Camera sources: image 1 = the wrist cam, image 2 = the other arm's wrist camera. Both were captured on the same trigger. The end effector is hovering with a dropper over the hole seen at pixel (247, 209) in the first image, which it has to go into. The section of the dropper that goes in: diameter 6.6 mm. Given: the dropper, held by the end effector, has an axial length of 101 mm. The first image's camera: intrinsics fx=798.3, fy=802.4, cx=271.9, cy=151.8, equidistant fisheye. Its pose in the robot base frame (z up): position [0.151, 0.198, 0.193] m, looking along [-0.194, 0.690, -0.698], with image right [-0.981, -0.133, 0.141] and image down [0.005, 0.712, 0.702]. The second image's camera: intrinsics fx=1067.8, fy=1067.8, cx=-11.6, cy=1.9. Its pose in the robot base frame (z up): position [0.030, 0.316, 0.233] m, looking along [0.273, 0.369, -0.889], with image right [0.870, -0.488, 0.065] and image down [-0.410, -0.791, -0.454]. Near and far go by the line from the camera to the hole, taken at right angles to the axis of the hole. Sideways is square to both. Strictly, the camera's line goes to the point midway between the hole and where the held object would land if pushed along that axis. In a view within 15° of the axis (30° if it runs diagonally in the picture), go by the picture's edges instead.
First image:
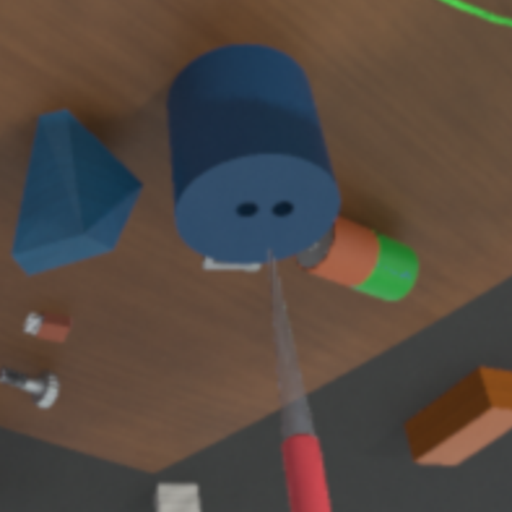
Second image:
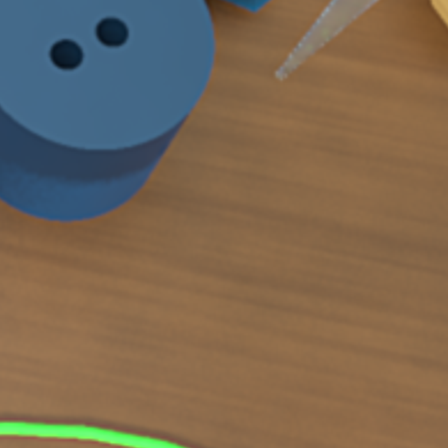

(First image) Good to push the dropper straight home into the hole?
No. Swing the dropper's tail end 2.9° farther from the camera, pivoting on its tip. Move the dropper 0.43 cm left and 3.33 cm farther from the camera. Then slide it straight in.
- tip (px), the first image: (269, 250)
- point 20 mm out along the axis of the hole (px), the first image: (255, 261)
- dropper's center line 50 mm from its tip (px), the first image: (298, 434)
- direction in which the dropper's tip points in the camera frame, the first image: [-0.12, -0.67, 0.73]
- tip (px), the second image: (280, 75)
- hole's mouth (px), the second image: (112, 32)
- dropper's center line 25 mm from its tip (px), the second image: (342, 11)
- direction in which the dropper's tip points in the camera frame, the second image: [-0.11, 0.43, 0.90]
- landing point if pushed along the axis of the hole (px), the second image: (214, 159)
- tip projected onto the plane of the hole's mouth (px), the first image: (248, 130)
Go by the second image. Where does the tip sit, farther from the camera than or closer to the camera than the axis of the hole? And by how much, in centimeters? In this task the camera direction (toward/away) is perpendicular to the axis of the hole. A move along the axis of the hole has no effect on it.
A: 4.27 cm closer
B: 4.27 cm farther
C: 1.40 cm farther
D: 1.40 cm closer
D
